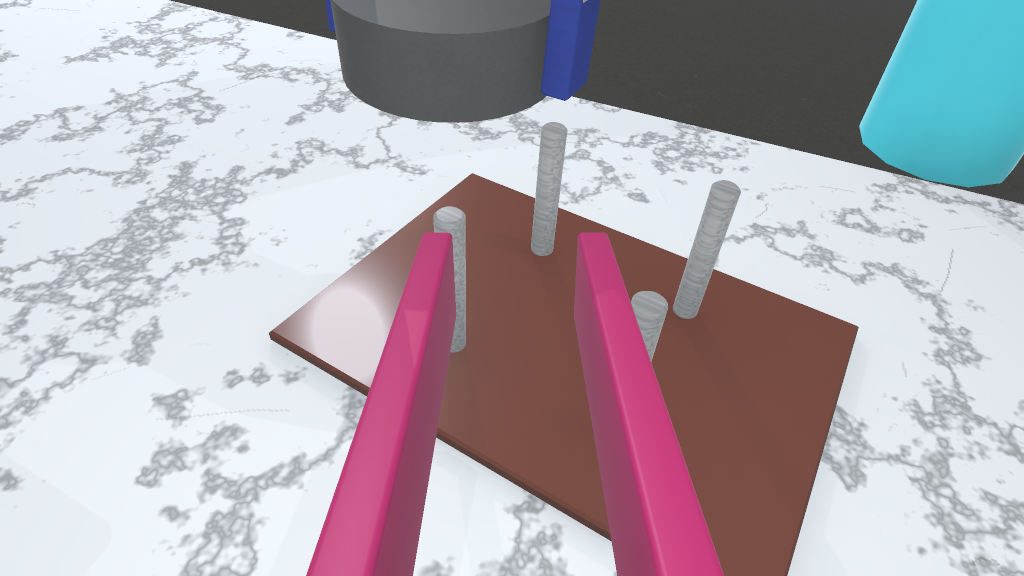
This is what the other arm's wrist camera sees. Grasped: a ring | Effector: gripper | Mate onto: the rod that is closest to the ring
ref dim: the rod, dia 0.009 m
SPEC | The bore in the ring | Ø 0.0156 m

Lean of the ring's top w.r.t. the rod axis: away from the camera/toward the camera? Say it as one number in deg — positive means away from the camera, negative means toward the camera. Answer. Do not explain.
-1

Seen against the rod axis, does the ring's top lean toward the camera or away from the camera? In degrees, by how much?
Toward, 1 deg

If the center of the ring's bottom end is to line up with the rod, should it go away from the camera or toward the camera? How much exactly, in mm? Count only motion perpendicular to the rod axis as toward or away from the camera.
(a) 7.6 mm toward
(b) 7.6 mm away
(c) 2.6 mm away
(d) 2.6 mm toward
d

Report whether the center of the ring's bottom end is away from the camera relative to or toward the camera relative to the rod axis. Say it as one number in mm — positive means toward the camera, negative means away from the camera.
-2.6

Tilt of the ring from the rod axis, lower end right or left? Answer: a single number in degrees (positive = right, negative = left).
1
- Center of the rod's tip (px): [449, 214]
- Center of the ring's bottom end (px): [451, 69]
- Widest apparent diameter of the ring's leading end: 214 px
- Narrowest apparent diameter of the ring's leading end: 96 px
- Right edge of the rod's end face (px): [462, 214]
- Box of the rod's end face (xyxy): [436, 206, 462, 222]
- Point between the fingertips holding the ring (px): [452, 56]
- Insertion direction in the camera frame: [-0.05, 0.72, 0.69]
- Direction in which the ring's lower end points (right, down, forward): [-0.04, 0.71, 0.70]

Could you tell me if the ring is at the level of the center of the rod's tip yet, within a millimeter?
No
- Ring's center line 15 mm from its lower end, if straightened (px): [450, 3]
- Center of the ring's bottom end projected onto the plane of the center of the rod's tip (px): [454, 208]
